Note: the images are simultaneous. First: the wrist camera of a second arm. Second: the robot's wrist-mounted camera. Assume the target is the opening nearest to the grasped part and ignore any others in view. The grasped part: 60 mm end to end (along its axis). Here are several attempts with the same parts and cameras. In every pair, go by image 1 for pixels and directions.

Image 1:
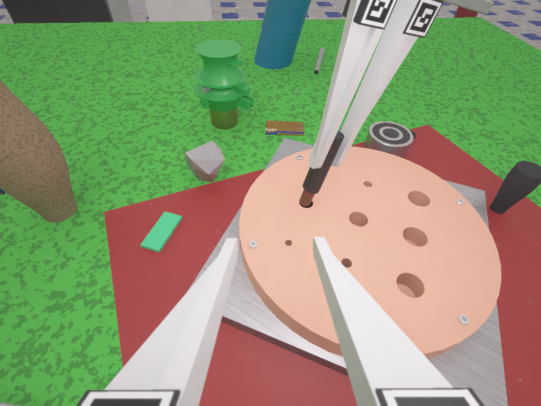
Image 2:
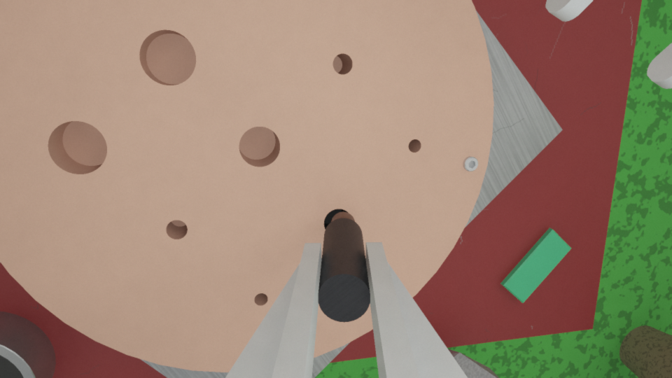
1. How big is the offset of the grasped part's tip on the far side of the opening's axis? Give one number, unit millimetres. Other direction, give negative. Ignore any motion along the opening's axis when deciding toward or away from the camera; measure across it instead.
-1.1
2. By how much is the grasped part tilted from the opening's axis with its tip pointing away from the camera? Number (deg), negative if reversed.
-8.7
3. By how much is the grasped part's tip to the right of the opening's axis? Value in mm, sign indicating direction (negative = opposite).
-1.2
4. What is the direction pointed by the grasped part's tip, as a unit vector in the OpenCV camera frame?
[-0.25, 0.73, 0.64]
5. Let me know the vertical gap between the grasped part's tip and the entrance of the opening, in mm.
1.2

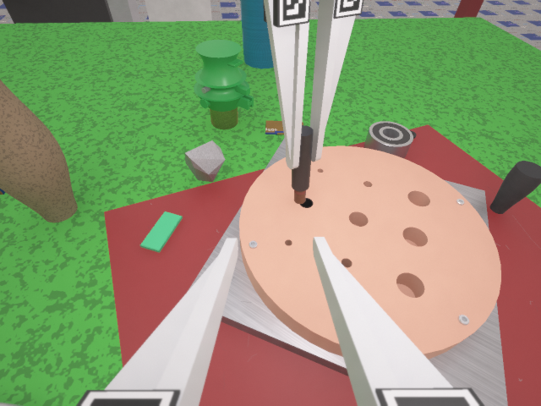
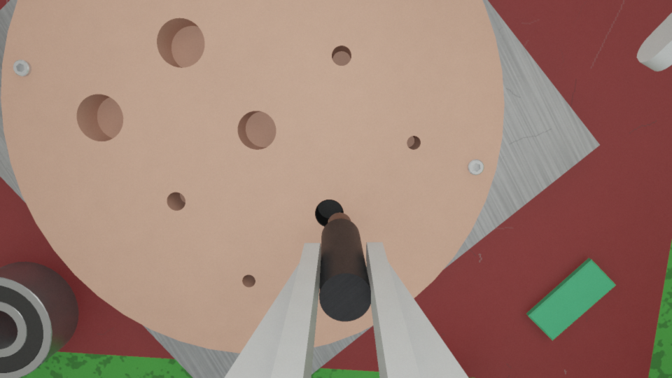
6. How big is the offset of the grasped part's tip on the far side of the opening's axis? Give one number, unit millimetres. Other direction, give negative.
0.4
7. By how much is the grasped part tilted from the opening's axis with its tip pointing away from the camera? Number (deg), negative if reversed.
-2.9
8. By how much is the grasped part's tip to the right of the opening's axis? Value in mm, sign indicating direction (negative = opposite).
-5.2
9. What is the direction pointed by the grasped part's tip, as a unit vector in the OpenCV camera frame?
[0.03, 0.72, 0.69]
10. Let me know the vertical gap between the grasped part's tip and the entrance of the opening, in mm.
1.2

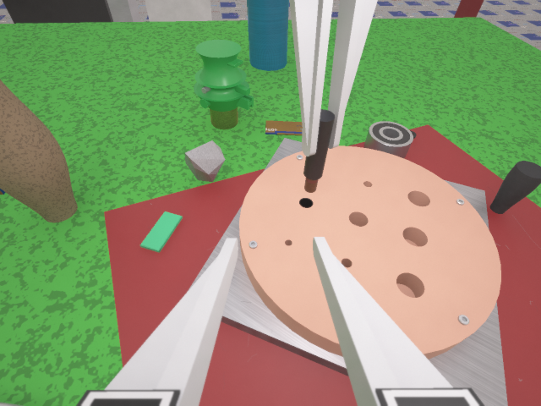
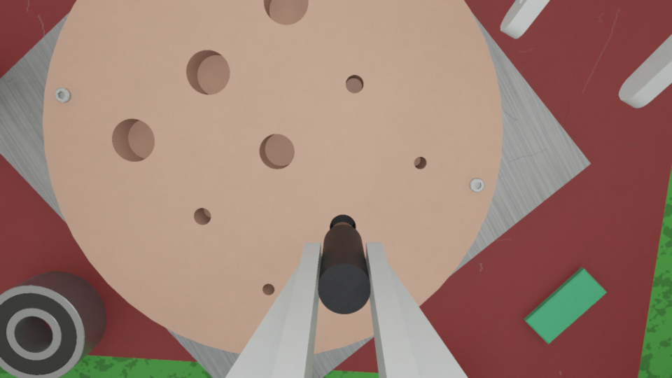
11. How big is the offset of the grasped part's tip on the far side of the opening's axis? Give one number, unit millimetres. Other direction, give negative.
-0.9
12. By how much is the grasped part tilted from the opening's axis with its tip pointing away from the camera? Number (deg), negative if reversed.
0.3
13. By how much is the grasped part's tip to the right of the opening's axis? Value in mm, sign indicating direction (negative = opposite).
1.1
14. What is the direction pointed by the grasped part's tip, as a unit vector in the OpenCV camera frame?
[-0.03, 0.67, 0.74]
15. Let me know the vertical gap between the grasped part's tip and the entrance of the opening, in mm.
16.3

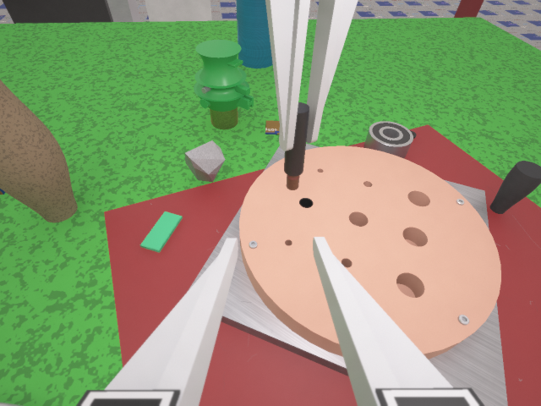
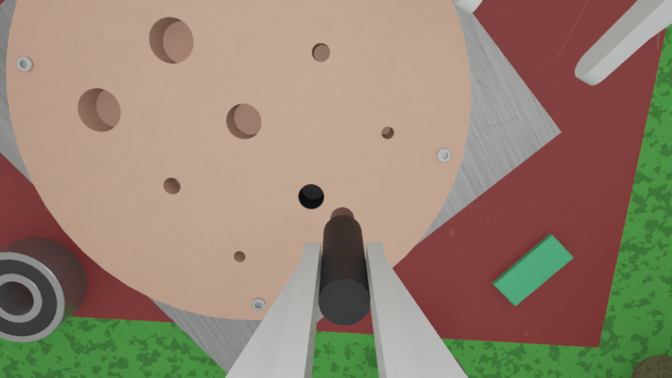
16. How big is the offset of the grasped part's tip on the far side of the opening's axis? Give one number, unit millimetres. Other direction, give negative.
-5.5
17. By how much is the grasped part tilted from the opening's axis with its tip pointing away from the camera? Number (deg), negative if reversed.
-2.3
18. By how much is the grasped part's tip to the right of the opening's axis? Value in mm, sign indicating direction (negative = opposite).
-11.7
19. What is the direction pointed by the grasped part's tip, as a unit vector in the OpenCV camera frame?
[0.00, 0.71, 0.71]
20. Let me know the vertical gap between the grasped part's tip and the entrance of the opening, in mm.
20.5

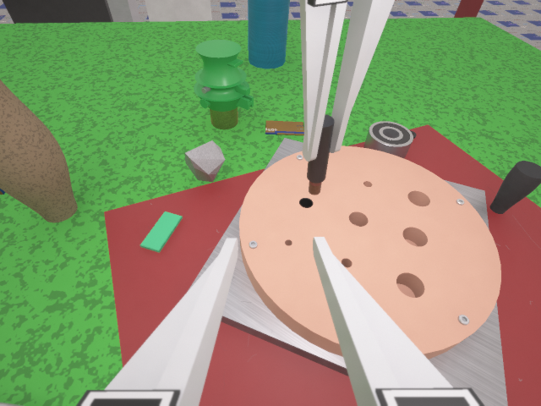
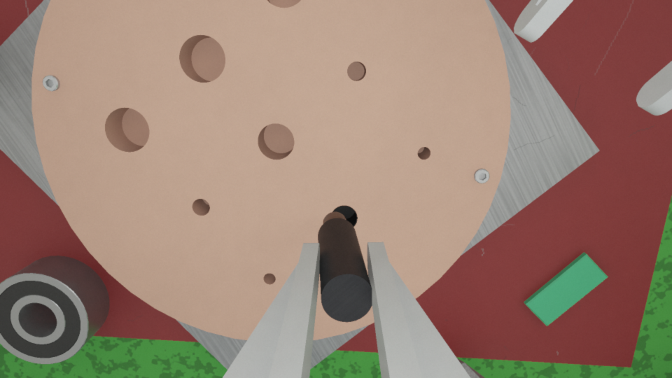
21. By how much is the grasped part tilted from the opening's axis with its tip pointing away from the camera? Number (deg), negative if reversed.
2.3
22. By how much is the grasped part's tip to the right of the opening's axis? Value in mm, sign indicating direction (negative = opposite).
4.4
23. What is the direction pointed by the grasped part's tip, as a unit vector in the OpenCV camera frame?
[0.02, 0.65, 0.76]
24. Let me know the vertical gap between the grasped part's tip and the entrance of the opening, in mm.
13.6

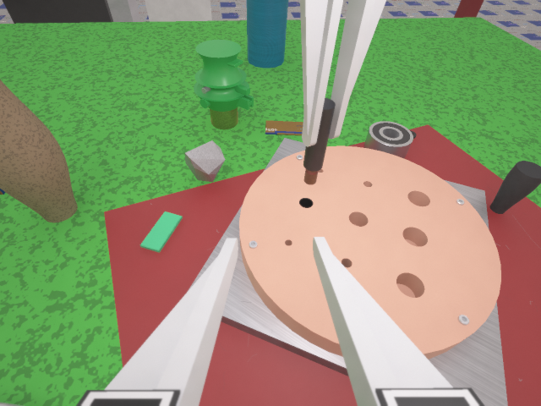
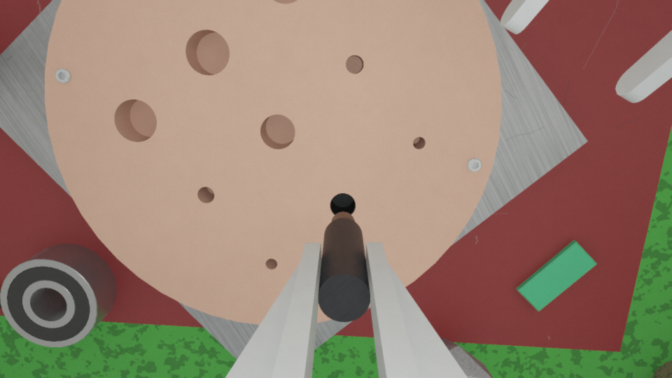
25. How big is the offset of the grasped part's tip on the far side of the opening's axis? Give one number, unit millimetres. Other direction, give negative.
0.0
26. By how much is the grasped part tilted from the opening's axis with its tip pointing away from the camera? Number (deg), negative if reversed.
0.0
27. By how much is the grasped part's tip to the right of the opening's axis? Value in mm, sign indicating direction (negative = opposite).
0.0
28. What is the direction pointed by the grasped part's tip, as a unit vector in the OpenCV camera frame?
[-0.04, 0.68, 0.74]
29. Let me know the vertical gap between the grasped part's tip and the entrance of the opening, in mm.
23.1
